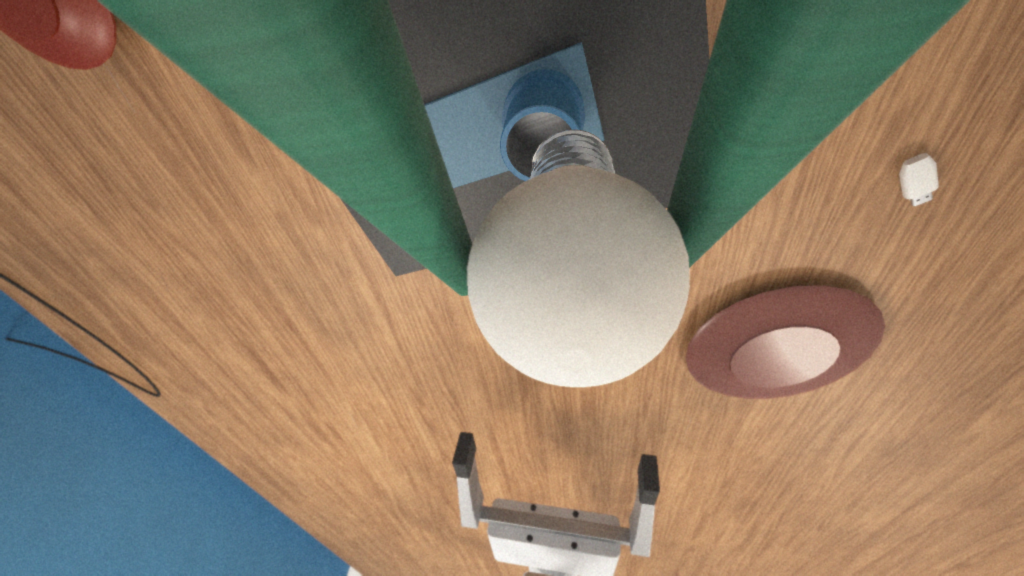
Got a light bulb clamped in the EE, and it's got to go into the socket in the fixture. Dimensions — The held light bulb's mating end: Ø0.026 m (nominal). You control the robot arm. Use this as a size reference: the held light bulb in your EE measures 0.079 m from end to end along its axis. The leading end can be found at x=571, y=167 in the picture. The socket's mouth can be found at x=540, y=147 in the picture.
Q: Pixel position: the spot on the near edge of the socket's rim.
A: x=540, y=112
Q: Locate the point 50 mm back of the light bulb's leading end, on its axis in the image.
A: x=573, y=263
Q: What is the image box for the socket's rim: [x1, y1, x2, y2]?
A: [506, 112, 575, 179]
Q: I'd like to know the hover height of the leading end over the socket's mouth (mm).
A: 29.4 mm
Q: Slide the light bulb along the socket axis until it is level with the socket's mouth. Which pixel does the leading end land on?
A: x=570, y=130
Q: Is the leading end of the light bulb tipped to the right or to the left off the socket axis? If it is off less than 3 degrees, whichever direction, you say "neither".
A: neither
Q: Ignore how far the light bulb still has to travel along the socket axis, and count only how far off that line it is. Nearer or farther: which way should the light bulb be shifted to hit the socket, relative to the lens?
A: Farther
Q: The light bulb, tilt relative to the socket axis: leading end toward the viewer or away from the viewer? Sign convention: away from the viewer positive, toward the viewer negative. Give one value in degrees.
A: +1
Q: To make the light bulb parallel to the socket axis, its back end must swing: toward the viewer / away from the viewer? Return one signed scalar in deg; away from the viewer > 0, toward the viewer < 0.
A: +1
